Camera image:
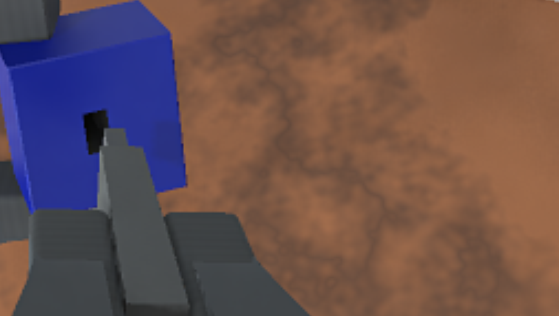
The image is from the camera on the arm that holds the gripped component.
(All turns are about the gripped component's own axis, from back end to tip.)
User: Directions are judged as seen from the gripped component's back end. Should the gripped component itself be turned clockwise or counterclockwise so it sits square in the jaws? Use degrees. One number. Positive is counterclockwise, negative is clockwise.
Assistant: 0
